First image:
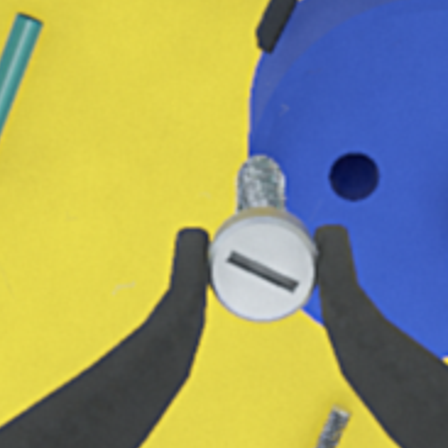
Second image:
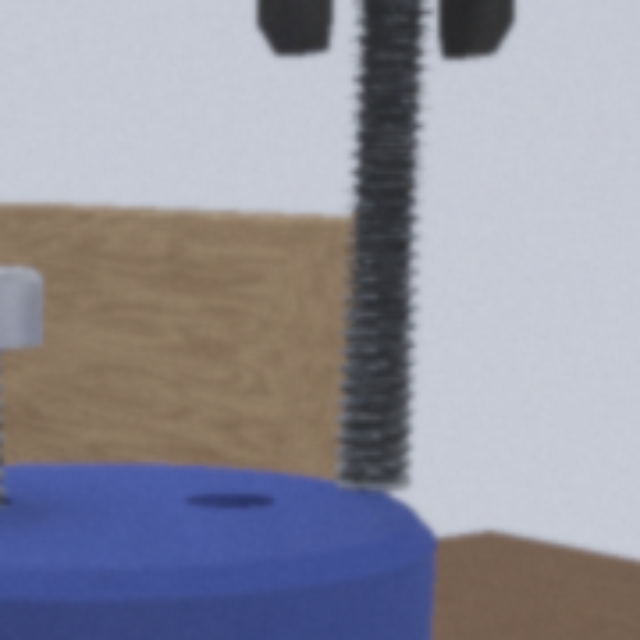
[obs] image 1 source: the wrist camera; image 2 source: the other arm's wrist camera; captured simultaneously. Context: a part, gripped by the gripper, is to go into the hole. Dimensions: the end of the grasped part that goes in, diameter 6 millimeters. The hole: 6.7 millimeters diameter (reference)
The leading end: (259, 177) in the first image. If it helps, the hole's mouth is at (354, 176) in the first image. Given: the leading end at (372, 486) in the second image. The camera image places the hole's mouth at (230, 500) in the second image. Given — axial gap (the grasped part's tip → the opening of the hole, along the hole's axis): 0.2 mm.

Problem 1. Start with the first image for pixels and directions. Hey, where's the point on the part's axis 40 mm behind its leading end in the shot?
(262, 268)

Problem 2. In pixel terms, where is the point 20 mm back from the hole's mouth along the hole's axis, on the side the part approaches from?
(366, 217)

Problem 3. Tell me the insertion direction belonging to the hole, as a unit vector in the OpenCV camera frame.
[-0.01, -0.32, 0.95]

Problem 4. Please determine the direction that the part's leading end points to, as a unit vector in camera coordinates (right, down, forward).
[-0.01, -0.31, 0.95]

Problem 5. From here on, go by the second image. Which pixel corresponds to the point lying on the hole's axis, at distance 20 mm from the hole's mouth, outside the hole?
(235, 204)

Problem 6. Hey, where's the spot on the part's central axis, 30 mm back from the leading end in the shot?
(391, 45)

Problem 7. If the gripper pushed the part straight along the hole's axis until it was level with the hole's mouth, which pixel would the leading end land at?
(372, 488)

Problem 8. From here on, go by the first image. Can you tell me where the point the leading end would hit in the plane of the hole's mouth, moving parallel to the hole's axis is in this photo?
(259, 177)

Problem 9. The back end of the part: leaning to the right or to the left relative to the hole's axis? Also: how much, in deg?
Right, 0.2 deg

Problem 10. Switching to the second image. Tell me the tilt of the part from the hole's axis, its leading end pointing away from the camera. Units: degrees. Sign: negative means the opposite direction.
0.2

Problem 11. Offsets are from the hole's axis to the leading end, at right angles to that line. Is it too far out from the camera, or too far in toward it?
Too far out from the camera, 6 mm.

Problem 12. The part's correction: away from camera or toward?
Toward the camera.
